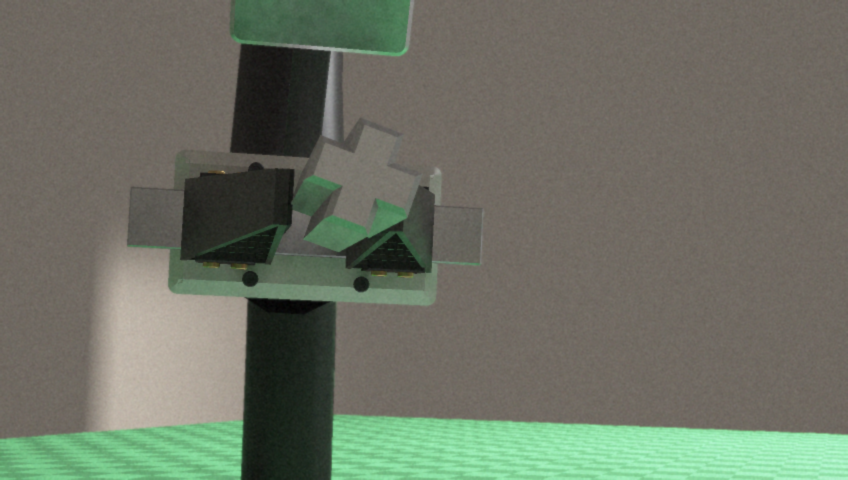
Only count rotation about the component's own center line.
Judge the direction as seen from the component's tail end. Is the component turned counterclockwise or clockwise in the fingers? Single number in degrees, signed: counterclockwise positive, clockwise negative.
+17
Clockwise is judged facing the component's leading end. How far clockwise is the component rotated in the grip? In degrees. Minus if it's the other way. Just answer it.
+17
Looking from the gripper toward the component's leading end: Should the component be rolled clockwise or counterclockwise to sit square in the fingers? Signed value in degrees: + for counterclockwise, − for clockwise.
-17
